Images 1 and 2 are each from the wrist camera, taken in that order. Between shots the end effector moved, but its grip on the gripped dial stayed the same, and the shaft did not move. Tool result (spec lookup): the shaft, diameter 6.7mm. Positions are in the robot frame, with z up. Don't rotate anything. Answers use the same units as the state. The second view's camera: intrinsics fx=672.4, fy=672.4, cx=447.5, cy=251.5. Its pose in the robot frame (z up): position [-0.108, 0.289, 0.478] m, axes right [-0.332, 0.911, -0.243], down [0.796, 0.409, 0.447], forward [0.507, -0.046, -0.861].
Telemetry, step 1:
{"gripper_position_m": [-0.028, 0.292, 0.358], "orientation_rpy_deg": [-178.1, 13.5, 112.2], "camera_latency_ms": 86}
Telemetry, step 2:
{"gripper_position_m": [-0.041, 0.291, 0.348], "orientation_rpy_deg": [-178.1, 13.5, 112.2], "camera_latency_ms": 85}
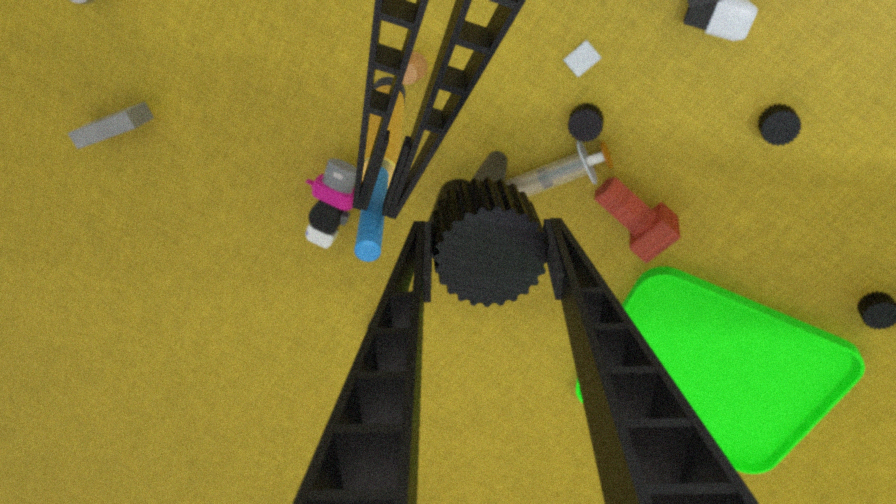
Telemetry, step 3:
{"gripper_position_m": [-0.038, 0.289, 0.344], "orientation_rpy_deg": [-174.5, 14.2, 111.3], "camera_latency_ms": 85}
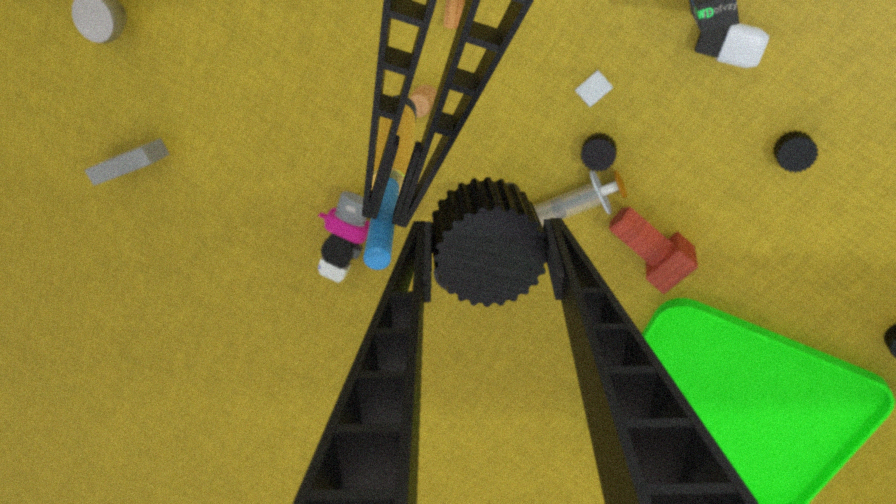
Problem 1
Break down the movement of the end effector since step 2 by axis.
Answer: [0.003, -0.002, -0.004]
